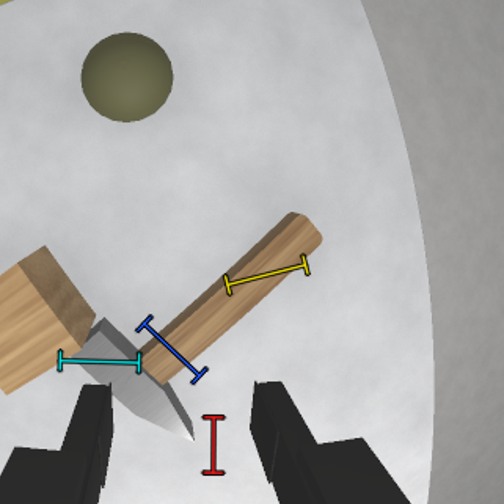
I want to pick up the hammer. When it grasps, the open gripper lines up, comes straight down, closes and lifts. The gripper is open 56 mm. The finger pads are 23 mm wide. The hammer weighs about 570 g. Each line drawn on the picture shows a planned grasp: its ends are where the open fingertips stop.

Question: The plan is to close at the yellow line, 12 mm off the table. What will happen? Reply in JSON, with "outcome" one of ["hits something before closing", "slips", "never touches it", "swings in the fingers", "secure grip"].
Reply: {"outcome": "hits something before closing"}
